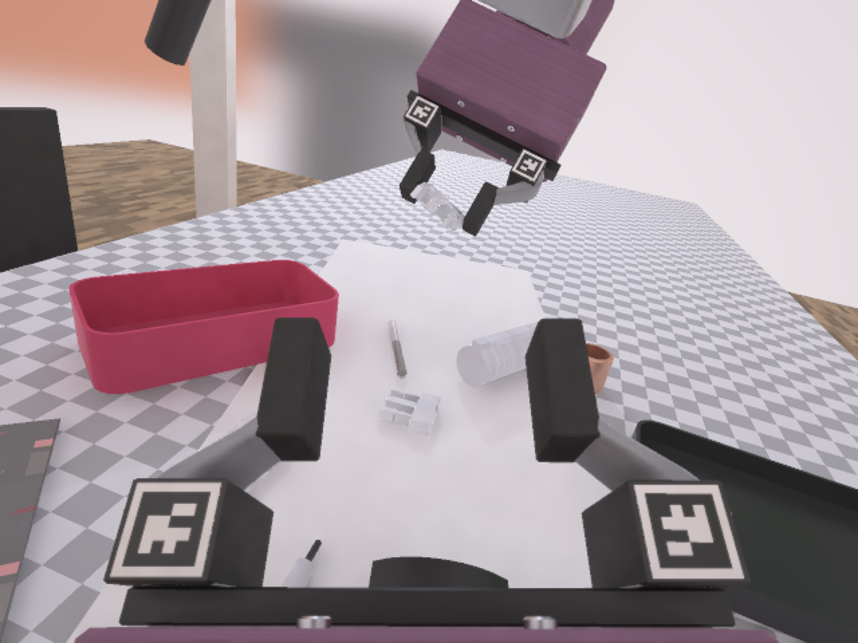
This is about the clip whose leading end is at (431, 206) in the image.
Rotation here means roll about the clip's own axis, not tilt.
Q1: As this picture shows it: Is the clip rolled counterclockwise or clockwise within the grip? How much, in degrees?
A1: clockwise, 15 degrees
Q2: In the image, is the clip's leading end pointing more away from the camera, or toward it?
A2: toward
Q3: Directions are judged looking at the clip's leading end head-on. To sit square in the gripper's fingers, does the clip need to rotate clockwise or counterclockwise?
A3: counterclockwise
